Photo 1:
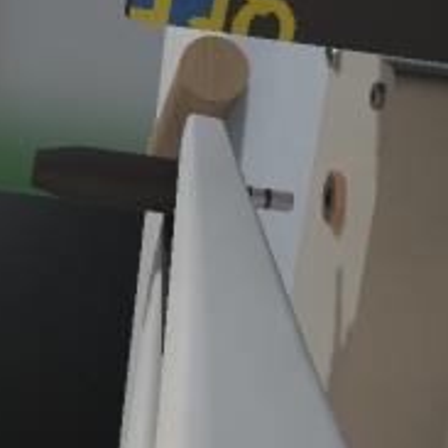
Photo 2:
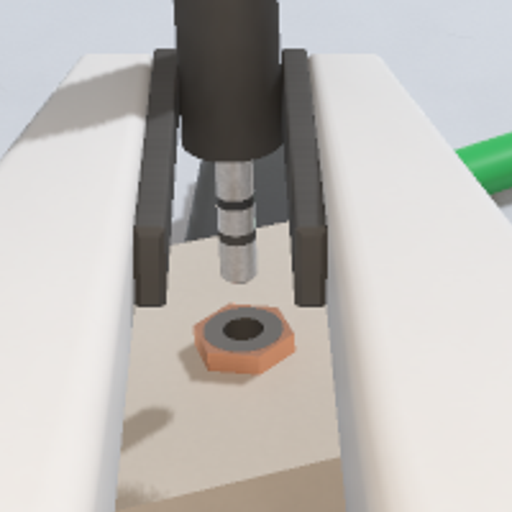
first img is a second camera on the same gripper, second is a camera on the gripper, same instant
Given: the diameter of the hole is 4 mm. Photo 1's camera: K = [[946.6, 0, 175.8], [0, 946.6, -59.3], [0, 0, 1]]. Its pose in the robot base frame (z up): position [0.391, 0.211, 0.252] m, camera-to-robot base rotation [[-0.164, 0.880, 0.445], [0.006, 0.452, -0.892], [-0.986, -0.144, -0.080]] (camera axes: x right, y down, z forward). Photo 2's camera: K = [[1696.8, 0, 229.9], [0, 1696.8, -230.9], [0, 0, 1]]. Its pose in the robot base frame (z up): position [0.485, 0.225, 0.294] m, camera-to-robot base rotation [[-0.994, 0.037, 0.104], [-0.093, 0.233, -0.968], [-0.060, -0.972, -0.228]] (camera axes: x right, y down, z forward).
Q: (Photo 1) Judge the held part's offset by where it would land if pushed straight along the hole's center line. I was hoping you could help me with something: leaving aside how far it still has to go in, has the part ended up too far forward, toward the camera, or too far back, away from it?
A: forward
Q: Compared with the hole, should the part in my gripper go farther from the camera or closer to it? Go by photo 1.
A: It should go farther from the camera.
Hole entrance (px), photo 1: (328, 197)
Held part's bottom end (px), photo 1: (292, 202)
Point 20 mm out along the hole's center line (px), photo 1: (219, 184)
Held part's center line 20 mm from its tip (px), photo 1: (180, 187)
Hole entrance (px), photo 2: (243, 329)
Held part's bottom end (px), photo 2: (239, 277)
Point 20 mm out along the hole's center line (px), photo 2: (230, 136)
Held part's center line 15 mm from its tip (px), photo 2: (232, 129)
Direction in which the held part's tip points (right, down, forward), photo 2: [0.05, 0.97, 0.23]
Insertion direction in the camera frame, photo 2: [0.06, 0.97, 0.23]
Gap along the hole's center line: 7.0 mm
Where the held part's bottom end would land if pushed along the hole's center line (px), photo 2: (243, 345)
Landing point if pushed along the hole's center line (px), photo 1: (331, 207)
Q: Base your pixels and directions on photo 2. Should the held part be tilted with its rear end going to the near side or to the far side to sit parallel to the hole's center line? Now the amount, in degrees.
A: 0 deg
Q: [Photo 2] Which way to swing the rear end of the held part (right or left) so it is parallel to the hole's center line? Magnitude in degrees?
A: Left, 1 deg
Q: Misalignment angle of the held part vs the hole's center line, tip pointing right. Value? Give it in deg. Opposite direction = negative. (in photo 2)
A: -1
